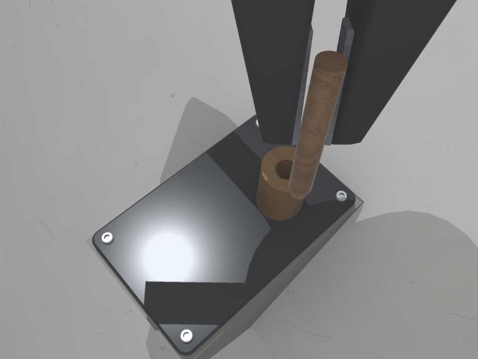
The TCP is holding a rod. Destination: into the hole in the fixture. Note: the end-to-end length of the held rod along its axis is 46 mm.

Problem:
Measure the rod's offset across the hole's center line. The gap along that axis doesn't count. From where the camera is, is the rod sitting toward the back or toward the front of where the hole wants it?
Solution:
front

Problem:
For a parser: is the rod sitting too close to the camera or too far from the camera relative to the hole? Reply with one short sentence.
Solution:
It is too close to the camera.

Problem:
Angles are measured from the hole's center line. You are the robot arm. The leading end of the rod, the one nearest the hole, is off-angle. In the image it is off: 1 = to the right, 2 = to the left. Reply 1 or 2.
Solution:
1

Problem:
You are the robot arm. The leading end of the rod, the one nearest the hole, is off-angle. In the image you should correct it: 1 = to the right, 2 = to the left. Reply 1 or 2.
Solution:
2

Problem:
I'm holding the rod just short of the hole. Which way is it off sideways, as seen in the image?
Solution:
Right.

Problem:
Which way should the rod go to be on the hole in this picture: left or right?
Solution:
left

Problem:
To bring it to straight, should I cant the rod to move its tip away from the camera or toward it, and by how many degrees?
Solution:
Tip away from the camera, 8°

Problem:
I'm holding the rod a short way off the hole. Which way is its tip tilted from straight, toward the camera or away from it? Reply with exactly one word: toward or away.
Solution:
toward
